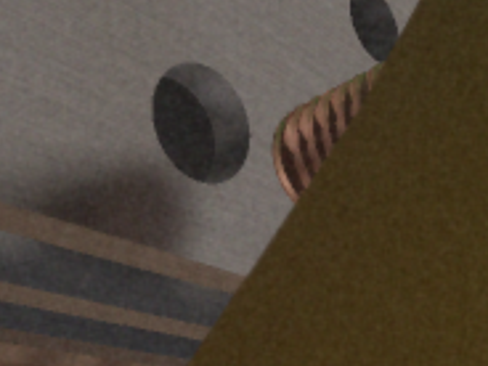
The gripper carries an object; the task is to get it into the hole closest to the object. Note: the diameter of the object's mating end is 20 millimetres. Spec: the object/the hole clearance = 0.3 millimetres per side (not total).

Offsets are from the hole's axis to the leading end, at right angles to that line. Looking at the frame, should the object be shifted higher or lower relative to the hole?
Higher
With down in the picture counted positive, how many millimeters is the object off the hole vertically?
12.3 mm
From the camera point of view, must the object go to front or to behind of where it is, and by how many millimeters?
To front, 2.0 mm
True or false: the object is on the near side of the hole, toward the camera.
False
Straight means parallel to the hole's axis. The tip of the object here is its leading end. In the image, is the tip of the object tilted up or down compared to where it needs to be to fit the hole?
down
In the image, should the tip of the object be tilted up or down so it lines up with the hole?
up
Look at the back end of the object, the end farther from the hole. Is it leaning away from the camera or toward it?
Toward it
